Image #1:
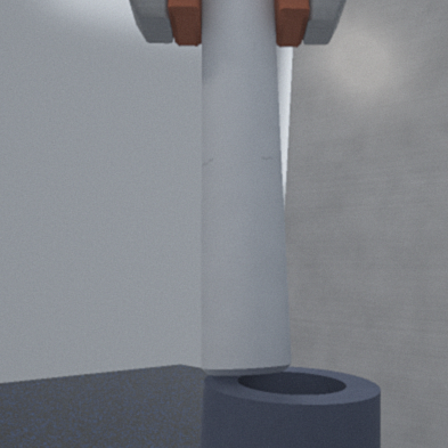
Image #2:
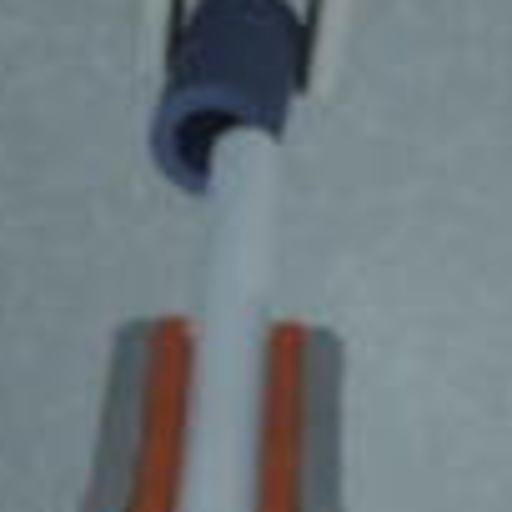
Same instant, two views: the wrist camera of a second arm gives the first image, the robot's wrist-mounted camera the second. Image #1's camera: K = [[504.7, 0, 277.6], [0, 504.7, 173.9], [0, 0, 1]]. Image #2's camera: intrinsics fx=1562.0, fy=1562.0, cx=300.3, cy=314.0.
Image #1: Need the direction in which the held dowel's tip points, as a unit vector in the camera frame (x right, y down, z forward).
[0.04, 0.95, -0.29]

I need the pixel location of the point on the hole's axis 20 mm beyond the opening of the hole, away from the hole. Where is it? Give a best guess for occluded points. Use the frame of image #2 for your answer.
(179, 264)

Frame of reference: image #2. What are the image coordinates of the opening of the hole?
(214, 144)

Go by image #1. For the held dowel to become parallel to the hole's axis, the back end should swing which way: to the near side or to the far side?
near side

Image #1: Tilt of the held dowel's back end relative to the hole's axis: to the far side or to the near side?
far side

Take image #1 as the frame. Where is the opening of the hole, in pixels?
(291, 382)

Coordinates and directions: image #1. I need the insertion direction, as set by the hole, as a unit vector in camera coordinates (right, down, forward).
[-0.04, 0.98, -0.19]

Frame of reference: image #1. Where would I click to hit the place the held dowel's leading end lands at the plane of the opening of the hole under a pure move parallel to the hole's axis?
(246, 379)

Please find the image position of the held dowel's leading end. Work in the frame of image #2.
(247, 153)

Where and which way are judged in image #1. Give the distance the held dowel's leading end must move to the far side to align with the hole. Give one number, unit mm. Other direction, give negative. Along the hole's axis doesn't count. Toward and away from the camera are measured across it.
-0.2

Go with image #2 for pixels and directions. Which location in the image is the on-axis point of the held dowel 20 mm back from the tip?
(235, 297)

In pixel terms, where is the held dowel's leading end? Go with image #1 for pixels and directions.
(246, 371)

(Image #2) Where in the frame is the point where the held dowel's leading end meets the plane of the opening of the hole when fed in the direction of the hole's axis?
(248, 150)

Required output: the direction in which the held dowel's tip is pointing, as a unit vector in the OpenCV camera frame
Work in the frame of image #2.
[0.03, -0.68, 0.73]

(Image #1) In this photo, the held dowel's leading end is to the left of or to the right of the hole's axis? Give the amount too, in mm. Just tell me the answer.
3.3 mm left

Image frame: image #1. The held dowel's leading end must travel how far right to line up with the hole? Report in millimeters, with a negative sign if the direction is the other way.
3.3

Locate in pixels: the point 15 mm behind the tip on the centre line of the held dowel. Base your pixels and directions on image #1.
(242, 172)
